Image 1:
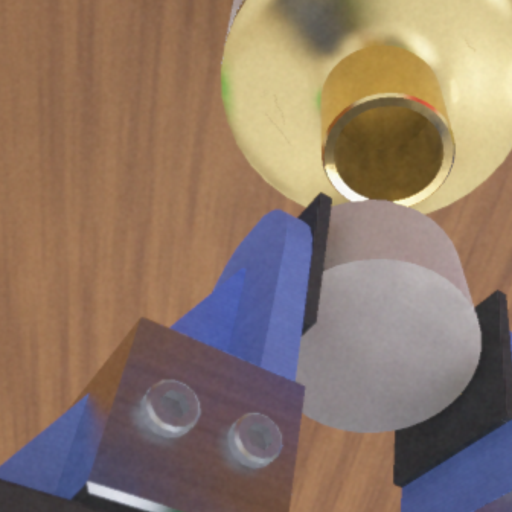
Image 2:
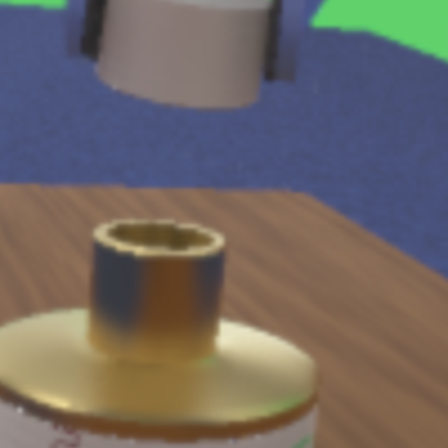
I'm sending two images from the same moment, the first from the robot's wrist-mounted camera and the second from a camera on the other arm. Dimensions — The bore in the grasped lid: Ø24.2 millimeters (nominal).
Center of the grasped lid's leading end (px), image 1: [368, 283]
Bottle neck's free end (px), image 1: [389, 156]
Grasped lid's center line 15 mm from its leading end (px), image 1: [374, 344]
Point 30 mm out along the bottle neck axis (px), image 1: [405, 271]
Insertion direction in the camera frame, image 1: [-0.09, -0.64, 0.76]
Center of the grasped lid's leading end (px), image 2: [177, 84]
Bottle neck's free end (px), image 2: [160, 235]
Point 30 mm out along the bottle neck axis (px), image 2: [175, 55]
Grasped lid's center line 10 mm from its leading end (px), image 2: [186, 27]
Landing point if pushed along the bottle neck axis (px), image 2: [165, 224]
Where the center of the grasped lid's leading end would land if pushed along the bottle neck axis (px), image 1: [360, 191]
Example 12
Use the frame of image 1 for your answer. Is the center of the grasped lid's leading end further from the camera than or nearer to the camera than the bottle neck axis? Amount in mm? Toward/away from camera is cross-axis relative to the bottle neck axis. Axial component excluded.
Further, 6 mm
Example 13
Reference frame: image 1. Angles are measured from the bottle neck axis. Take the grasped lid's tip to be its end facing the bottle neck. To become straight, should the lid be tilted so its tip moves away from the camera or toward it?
It should be tilted so its tip moves toward the camera.
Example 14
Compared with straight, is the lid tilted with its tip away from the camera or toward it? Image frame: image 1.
It's tilted with its tip away from the camera.
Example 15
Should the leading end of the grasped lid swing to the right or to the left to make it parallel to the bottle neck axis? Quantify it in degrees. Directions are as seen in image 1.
Right, 1°
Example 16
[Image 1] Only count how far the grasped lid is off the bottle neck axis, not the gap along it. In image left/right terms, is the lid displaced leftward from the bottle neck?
Yes
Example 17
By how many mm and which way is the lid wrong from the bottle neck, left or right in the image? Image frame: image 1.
5 mm left
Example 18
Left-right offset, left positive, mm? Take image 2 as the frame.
-1 mm
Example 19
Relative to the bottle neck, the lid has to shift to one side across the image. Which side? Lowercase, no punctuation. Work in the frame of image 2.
left
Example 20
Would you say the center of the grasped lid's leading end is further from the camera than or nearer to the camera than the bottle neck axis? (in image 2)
Further
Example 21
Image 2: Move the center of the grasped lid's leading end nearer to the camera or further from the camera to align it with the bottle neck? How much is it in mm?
Nearer, 8 mm
